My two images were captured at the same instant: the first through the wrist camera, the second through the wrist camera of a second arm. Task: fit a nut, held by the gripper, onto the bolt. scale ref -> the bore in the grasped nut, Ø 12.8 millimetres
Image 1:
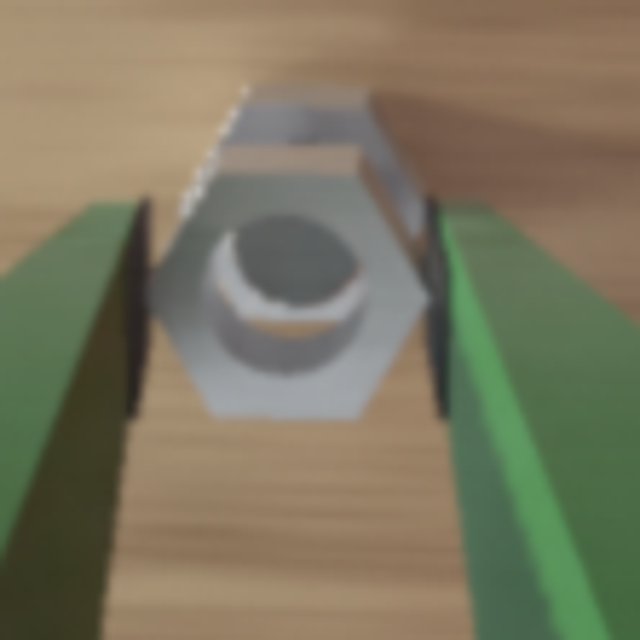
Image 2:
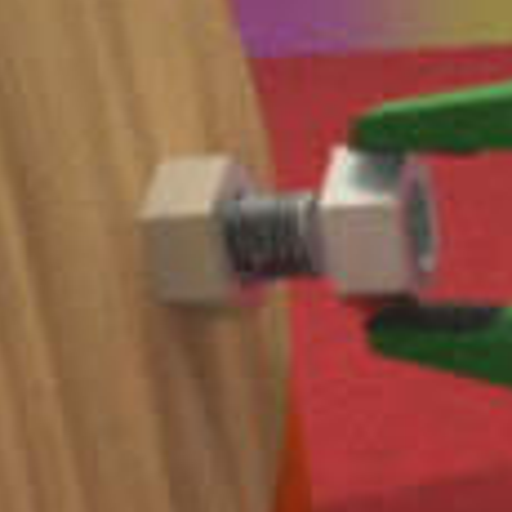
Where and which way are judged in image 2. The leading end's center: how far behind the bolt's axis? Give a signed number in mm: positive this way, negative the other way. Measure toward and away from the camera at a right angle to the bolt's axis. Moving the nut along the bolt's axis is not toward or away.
-0.3
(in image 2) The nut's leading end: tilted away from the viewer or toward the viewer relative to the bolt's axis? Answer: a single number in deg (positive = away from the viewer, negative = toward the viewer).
0
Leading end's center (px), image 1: [292, 260]
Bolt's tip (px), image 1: [296, 244]
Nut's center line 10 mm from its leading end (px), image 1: [284, 295]
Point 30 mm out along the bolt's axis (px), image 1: [270, 357]
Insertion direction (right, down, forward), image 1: [0.06, -0.12, 0.99]
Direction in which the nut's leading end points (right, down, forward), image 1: [0.06, -0.12, 0.99]
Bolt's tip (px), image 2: [318, 234]
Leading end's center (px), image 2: [345, 233]
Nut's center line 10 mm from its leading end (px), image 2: [417, 229]
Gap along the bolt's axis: 3.8 mm
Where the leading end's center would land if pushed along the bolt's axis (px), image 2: [317, 234]
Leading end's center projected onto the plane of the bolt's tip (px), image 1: [295, 248]
